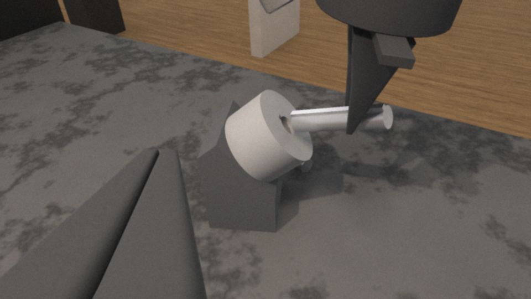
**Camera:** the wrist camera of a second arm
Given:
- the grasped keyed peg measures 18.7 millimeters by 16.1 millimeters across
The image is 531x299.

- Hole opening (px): (287, 125)
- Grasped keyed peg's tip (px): (297, 122)
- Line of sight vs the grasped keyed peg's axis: 53.2°
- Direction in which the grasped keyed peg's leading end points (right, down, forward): [-0.75, 0.00, 0.66]
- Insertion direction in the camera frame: [-0.74, 0.47, 0.48]
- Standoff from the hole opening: 8.0 mm
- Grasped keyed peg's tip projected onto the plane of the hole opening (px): (289, 127)

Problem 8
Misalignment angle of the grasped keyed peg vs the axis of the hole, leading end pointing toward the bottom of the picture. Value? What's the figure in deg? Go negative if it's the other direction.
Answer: -23.4

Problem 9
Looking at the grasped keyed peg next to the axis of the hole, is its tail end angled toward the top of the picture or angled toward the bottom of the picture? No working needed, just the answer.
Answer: Down

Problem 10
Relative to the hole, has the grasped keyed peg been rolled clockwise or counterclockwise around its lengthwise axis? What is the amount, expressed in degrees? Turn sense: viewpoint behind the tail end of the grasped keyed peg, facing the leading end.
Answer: 1.3° counterclockwise

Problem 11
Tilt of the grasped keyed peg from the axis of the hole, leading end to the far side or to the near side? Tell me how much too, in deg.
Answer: 18.2° to the far side

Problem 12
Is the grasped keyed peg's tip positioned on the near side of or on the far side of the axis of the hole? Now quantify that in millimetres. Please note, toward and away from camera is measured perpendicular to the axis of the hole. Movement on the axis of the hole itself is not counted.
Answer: 0.8 mm to the far side
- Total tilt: 29.3°
